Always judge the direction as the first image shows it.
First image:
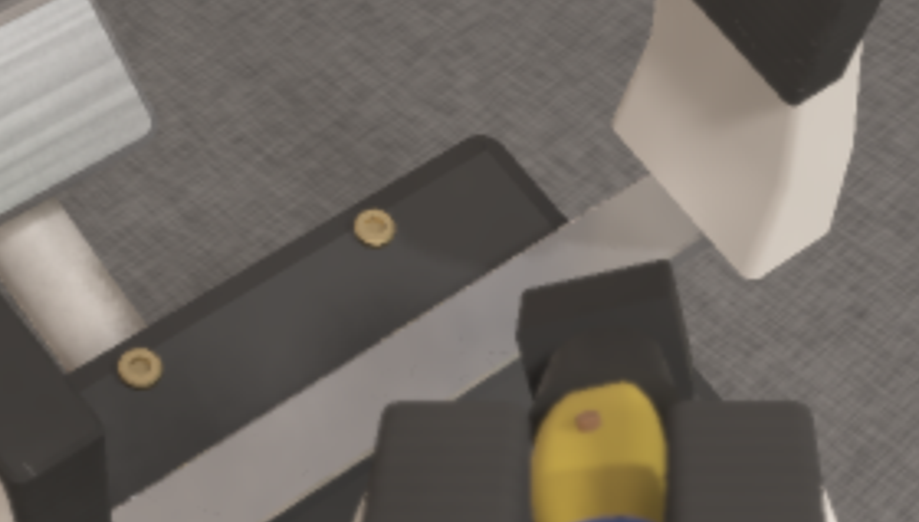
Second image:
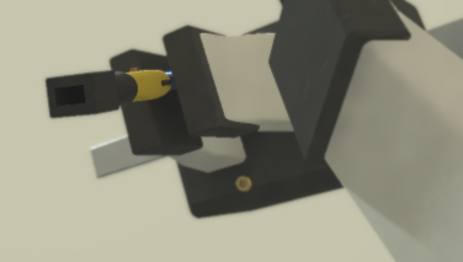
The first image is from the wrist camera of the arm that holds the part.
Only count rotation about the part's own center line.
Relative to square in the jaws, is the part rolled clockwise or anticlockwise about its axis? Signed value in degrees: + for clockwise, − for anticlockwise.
-13
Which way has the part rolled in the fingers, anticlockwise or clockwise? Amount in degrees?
13° anticlockwise
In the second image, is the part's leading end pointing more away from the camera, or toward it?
toward
